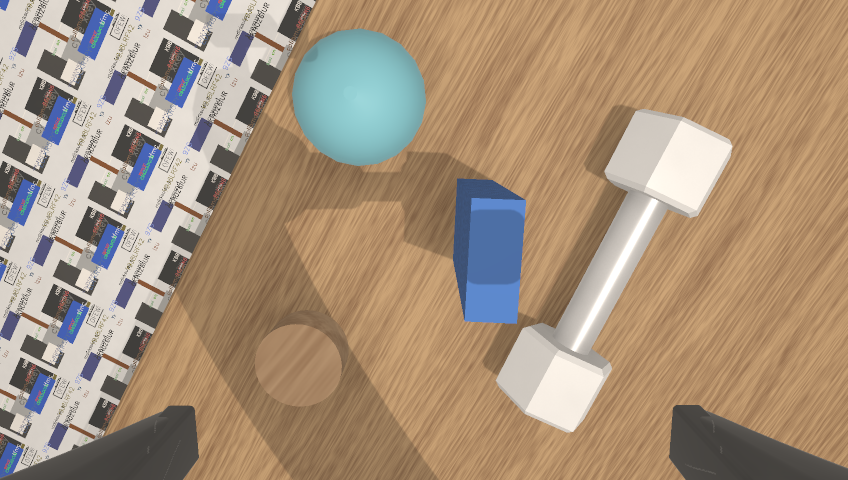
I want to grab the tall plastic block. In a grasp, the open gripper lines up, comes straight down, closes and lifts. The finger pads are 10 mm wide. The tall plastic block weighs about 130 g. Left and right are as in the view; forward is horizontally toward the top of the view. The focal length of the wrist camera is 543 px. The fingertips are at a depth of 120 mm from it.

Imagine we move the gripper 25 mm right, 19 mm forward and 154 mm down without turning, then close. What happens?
It's held firmly, and lifts cleanly.

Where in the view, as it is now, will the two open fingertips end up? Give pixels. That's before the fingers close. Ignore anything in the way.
(377, 234) and (589, 232)

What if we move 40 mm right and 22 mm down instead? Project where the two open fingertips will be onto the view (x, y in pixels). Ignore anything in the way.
(387, 388) and (790, 388)

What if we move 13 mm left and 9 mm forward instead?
(135, 393) and (612, 392)
